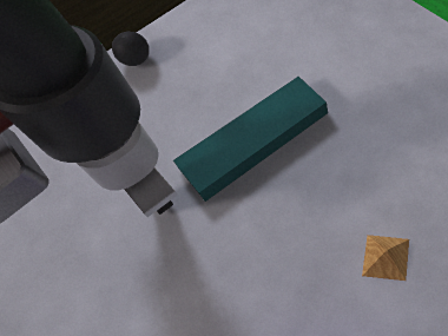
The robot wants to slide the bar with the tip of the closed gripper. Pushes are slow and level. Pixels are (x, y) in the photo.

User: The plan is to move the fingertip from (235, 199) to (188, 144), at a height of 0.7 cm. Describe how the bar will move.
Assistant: It slides, and turns clockwise by about 45° (seen from above).
